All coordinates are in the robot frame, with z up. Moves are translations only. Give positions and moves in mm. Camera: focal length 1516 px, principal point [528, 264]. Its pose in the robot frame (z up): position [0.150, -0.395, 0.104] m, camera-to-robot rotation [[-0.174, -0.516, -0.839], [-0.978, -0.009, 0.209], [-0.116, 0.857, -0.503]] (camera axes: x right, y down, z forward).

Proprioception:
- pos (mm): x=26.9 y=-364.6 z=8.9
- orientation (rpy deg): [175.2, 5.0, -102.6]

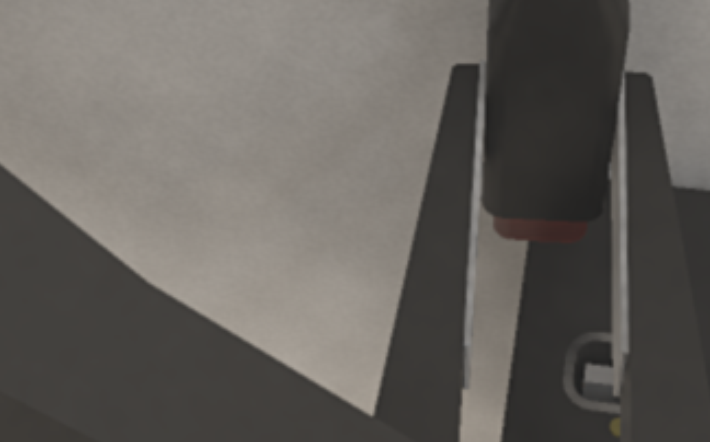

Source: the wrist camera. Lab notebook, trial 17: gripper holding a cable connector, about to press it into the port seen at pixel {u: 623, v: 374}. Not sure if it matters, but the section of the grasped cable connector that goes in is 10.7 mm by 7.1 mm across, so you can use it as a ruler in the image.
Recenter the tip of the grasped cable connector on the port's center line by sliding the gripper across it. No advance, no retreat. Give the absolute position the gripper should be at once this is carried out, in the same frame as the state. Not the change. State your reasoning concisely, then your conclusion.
Now at x=26.9 y=-364.6 z=8.9
Move by x=-2.4 y=-11.2 z=16.0
x: 26.9 - 2.4 = 24.5
y: -364.6 - 11.2 = -375.8
z: 8.9 + 16.0 = 24.9
Answer: x=24.5 y=-375.8 z=24.9
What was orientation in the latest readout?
[175.2, 5.0, -102.6]
